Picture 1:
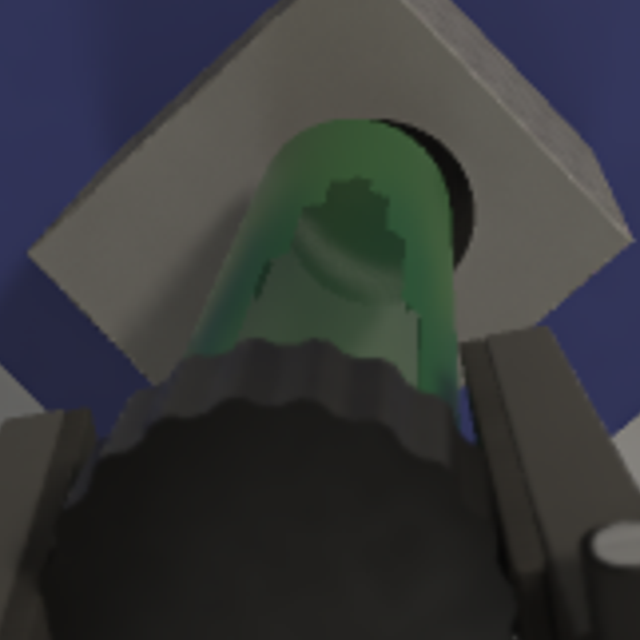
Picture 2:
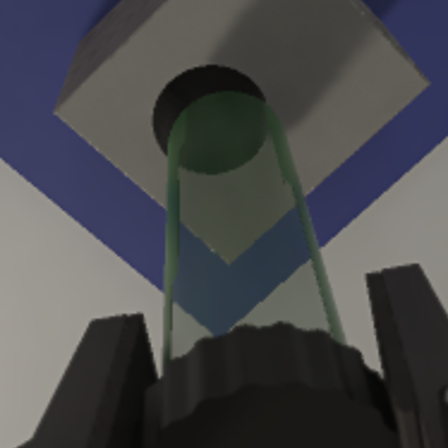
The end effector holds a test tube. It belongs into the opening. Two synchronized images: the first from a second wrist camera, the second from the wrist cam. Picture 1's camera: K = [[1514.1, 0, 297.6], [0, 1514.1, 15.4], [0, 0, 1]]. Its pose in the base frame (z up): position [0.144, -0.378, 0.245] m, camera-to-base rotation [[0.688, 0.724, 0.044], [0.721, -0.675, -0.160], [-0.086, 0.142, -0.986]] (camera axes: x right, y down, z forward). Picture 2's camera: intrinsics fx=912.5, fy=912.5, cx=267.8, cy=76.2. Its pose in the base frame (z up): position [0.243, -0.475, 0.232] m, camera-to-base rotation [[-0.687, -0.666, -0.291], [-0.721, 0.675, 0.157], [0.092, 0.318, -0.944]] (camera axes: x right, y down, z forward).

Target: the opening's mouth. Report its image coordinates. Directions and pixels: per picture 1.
(379, 213)

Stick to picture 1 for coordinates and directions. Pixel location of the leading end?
(352, 211)

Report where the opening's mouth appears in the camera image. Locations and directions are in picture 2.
(211, 120)

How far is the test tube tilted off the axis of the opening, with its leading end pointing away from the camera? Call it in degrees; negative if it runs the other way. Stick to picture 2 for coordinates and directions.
0

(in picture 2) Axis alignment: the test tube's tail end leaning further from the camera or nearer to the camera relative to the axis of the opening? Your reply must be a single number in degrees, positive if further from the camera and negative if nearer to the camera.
0

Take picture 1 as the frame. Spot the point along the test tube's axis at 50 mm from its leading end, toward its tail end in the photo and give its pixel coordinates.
(329, 337)

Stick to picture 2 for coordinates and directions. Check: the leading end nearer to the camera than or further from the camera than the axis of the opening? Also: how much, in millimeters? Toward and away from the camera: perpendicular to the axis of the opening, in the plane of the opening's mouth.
further, 2.9 mm

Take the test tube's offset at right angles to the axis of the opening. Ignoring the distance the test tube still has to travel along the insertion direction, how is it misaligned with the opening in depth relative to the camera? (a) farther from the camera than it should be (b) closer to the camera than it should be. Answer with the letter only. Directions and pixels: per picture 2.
a

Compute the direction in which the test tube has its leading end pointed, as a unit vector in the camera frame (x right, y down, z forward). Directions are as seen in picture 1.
[0.09, -0.14, 0.99]

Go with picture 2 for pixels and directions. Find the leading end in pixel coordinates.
(227, 145)

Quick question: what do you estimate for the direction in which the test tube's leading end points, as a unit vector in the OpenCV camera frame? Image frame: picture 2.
[-0.09, -0.32, 0.94]

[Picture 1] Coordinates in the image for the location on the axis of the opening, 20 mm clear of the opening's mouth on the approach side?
(374, 253)

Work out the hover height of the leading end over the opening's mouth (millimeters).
9.1 mm

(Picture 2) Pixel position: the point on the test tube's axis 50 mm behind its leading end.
(241, 255)

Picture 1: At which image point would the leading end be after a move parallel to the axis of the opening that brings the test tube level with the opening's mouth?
(355, 194)

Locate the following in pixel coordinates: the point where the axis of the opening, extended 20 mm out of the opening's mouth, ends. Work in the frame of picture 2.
(214, 154)

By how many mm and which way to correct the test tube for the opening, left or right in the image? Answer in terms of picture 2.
3.1 mm left

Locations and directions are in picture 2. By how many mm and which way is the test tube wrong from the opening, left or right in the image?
3.1 mm right

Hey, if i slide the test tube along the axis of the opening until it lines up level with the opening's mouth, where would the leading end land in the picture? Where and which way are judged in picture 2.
(225, 130)

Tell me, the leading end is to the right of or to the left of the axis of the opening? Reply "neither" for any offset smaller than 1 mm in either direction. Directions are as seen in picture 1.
left

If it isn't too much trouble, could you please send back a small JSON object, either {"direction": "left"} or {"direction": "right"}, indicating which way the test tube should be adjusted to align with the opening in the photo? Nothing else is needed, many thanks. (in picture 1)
{"direction": "right"}

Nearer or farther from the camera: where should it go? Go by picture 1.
farther
